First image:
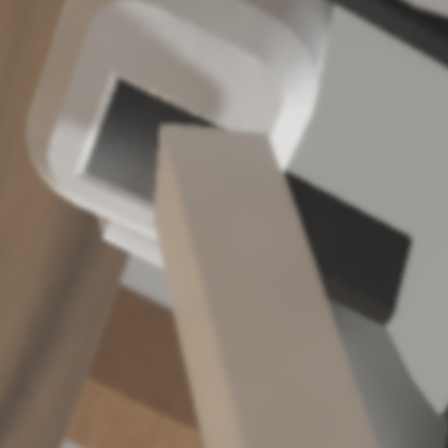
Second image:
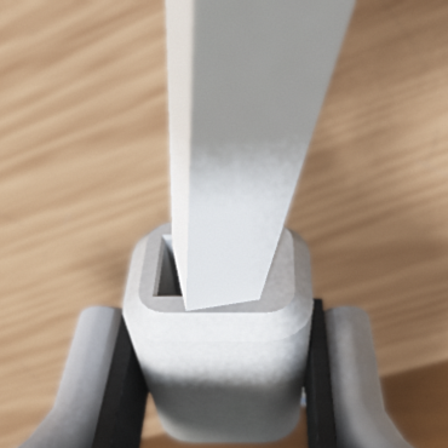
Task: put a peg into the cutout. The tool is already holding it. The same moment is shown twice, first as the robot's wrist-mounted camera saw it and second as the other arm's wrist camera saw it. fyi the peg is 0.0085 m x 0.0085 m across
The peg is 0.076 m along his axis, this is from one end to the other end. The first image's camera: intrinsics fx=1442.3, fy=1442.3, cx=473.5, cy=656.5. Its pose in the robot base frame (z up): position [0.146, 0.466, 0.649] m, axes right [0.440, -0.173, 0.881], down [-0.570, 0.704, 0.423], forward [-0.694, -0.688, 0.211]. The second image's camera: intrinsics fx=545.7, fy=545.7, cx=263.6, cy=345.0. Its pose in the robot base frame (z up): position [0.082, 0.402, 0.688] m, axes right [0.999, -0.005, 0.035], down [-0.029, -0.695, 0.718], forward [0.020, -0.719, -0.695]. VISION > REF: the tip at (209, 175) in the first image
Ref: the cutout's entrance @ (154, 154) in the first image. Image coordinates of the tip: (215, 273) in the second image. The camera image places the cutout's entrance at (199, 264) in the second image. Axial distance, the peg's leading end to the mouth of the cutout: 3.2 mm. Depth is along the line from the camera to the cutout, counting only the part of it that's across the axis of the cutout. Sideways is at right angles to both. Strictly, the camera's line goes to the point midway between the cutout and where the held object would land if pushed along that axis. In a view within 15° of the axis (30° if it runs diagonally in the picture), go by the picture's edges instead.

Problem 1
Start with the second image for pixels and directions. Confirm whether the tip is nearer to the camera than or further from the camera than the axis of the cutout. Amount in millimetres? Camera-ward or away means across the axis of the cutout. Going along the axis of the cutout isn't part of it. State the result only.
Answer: nearer, 4.7 mm
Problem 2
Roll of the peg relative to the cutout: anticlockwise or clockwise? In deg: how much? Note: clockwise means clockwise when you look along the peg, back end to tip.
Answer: anticlockwise, 14°
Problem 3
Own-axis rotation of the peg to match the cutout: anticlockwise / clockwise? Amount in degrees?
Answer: clockwise, 14°
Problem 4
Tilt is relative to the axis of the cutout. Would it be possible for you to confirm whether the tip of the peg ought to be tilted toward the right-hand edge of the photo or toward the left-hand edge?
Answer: It ought to be tilted toward the right-hand edge.
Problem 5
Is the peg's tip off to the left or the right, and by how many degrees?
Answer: The left, 6°
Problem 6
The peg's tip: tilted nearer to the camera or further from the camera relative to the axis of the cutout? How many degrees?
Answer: further, 16°
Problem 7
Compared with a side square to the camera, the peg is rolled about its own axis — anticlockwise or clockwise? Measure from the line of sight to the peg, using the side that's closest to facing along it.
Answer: anticlockwise
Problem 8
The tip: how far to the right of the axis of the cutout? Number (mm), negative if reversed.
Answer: 1.8
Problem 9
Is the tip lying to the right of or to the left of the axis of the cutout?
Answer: right
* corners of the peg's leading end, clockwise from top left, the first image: (160, 121), (268, 130), (255, 225), (152, 218)
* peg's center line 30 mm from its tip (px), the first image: (275, 407)
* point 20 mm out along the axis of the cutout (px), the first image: (106, 300)
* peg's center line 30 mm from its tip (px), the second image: (242, 60)
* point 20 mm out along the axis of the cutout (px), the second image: (179, 118)
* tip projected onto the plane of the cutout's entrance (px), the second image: (217, 291)
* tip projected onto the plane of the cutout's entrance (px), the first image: (215, 154)
